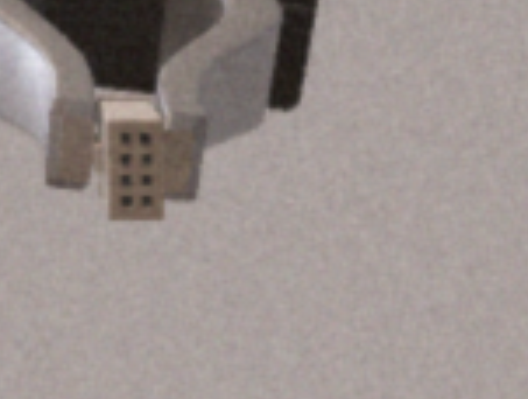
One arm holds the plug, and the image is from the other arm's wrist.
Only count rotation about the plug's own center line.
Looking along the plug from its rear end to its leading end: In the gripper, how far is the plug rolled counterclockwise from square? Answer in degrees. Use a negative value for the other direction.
-7
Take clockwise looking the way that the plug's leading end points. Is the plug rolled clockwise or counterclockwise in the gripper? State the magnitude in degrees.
7° clockwise
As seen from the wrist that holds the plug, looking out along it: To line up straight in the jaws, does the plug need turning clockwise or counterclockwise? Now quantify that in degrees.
7° counterclockwise
